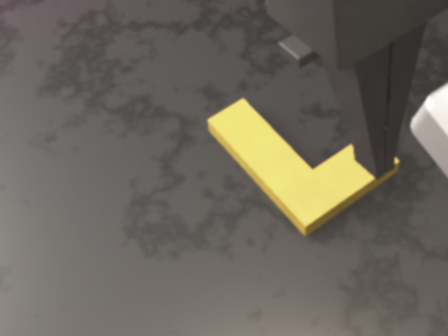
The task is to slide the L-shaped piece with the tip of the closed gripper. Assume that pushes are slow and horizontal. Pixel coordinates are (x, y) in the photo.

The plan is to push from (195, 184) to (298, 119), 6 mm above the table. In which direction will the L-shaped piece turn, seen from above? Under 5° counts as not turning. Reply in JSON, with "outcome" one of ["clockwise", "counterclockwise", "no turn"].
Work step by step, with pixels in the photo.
In the photo, it goes mostly right.
The center of mass is at (298, 166).
The push's line passes above the center of mass.
Pushing right, above the center of mass, turns it clockwise.
Answer: {"outcome": "clockwise"}
